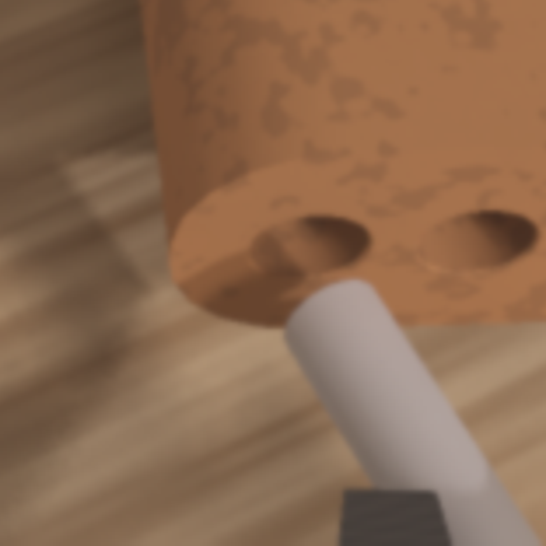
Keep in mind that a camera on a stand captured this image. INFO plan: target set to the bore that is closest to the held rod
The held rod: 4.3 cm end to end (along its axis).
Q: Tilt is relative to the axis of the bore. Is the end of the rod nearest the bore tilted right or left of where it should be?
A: left
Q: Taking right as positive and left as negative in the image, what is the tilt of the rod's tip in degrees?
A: -21°
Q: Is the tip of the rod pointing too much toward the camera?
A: No
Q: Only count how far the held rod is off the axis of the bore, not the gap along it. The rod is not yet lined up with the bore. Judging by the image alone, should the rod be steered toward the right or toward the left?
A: Toward the left
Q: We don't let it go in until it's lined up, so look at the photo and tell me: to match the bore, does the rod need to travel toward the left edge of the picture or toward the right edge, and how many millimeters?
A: Toward the left edge, 0.7 mm
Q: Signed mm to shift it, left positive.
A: 0.7 mm
